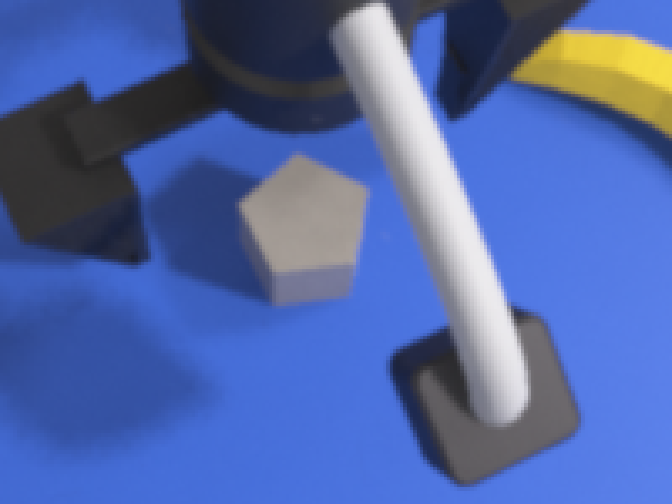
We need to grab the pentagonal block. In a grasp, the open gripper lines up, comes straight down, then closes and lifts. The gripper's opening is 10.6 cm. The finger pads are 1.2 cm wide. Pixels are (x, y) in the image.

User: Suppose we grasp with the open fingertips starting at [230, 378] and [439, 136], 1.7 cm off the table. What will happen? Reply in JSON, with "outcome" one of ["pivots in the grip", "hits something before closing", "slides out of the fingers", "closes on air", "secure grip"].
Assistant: {"outcome": "secure grip"}
